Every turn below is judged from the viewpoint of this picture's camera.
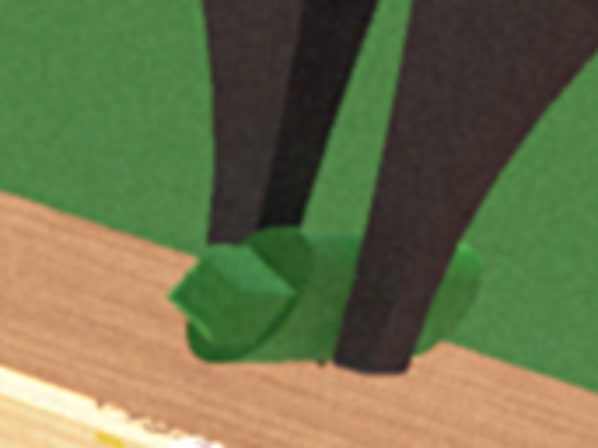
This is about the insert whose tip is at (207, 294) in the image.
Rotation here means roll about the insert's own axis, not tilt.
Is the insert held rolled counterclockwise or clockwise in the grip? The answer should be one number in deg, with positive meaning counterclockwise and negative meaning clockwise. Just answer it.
-27.0
